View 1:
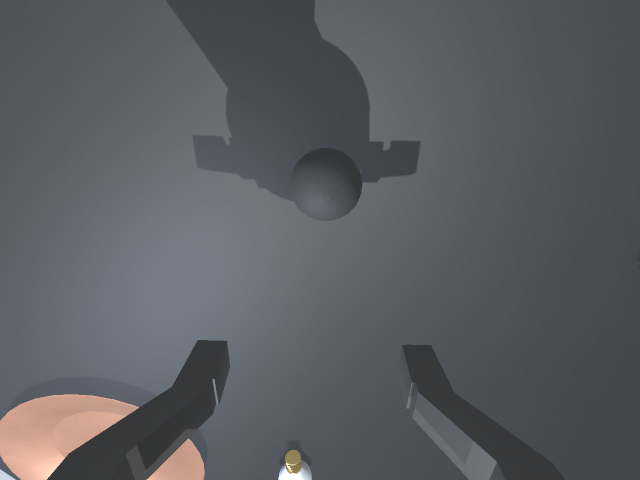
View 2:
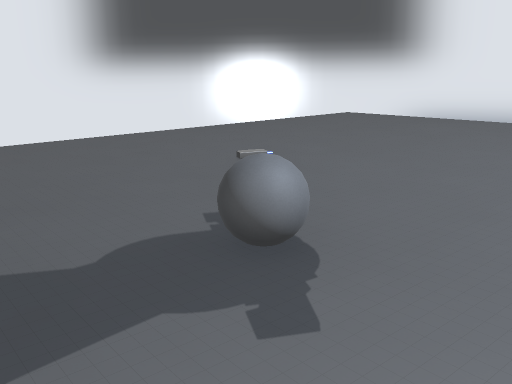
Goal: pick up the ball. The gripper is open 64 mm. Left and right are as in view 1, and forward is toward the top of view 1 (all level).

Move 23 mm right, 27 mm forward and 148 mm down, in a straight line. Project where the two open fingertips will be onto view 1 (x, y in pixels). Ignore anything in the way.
(305, 166) and (397, 168)

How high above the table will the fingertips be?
1 mm

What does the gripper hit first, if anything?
The ball
